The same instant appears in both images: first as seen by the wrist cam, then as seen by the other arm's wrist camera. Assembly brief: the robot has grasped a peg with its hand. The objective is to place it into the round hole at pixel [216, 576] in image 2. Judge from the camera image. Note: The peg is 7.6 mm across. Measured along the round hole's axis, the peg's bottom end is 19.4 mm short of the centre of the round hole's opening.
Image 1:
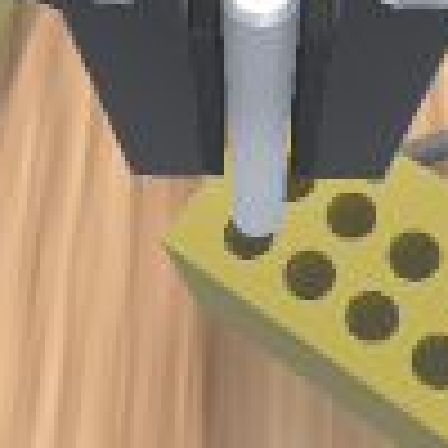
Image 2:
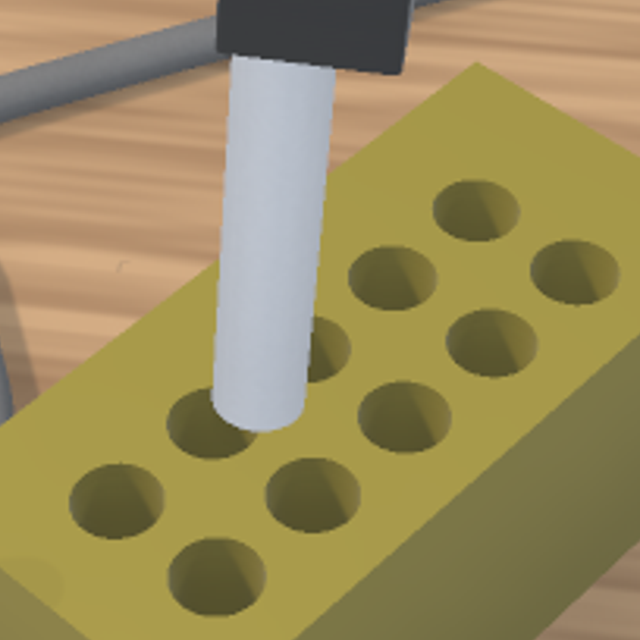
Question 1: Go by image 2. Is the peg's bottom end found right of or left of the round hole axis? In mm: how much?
right, 4 mm

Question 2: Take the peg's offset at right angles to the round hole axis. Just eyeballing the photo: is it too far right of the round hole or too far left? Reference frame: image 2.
It's too far right.

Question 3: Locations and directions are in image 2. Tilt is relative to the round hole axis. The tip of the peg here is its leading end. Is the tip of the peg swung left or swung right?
It's swung left.

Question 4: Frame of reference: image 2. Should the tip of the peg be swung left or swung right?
It should be swung right.

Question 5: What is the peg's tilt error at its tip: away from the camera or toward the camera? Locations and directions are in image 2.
The tip is off by 6.2° toward the camera.

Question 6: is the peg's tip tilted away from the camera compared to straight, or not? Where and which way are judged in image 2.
no

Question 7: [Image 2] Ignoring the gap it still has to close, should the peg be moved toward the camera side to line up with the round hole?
Yes

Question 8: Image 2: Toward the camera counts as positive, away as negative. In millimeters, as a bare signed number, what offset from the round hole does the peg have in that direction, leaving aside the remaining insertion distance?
-3
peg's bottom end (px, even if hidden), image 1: (256, 214)
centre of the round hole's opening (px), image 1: (249, 234)
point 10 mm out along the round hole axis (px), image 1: (241, 214)
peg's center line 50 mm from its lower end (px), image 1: (259, 86)
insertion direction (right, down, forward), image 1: [0.14, 0.44, 0.89]
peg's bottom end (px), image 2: (257, 406)
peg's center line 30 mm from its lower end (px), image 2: (280, 110)
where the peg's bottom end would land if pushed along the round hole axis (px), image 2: (261, 548)
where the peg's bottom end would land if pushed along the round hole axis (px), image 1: (269, 253)

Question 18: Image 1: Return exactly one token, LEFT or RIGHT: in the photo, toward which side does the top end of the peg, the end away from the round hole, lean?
RIGHT

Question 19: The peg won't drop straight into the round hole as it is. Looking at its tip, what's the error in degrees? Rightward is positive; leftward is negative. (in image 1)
-5.4°
